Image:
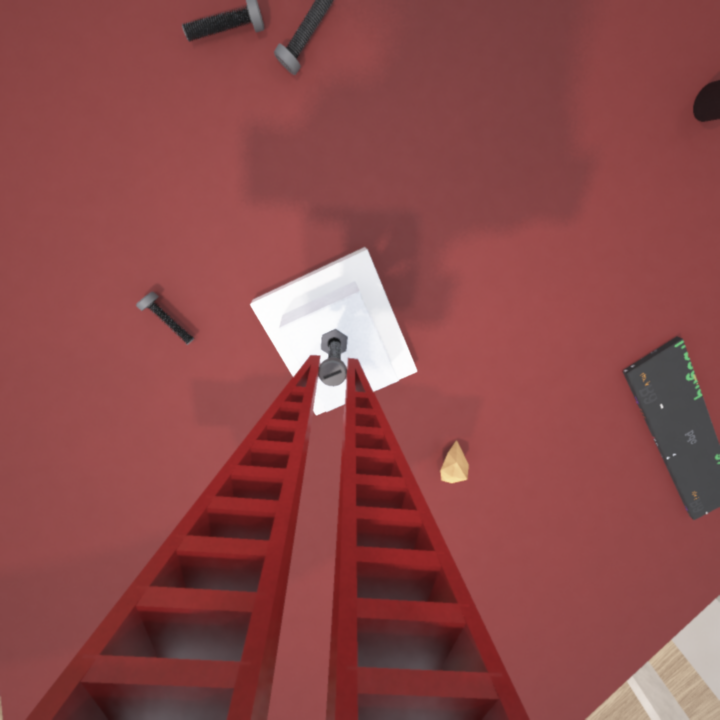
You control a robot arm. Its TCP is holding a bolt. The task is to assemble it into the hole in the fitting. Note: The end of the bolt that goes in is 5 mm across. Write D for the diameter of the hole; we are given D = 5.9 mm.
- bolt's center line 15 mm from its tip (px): (333, 361)
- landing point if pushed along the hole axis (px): (334, 337)
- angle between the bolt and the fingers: 9°
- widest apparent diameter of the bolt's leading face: 12 px
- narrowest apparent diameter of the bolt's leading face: 11 px
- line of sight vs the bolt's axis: 20°
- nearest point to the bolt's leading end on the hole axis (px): (335, 353)
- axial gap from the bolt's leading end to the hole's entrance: 10.0 mm

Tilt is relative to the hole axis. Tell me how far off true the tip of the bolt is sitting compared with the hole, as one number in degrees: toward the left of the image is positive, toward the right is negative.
-5°

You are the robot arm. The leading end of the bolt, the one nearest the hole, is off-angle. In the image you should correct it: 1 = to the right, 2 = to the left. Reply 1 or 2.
2
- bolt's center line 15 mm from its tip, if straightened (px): (337, 363)
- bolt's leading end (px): (335, 347)

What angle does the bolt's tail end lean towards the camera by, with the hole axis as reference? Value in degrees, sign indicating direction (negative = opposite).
+3

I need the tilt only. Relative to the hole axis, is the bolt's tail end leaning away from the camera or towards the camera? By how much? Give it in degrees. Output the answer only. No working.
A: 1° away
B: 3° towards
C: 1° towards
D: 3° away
B
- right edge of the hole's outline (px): (341, 342)

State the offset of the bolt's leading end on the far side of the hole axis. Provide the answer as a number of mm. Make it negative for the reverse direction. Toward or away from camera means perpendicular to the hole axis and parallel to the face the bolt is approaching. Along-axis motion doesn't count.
-2.6
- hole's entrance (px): (334, 343)
